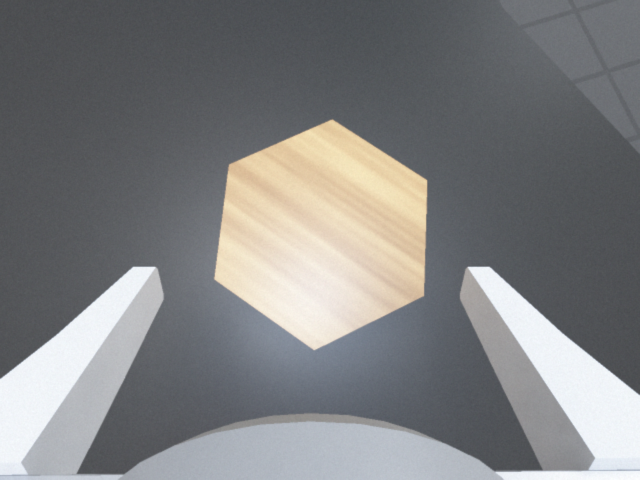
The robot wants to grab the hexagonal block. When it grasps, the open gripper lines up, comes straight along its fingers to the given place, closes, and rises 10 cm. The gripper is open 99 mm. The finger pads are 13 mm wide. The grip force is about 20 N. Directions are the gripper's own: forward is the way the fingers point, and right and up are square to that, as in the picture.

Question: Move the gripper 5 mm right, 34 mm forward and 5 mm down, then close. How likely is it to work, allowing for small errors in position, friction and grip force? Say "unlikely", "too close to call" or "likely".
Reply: likely

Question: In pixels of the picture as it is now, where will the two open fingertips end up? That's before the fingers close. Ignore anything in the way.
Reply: [202, 242] and [444, 242]

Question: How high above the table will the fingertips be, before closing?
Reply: 25 mm

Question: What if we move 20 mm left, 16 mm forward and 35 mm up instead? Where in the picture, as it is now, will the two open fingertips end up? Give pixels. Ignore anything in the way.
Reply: [92, 161] and [405, 163]

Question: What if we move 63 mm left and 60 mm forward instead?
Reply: [67, 204] and [284, 205]

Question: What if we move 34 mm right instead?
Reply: [265, 281] and [565, 281]

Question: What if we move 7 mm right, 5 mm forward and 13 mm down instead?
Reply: [191, 304] and [469, 304]

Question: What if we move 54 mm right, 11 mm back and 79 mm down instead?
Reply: [322, 457] and [565, 455]

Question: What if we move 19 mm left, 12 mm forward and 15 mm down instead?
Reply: [129, 294] and [395, 294]

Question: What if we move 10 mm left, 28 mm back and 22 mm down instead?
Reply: [107, 400] and [445, 398]
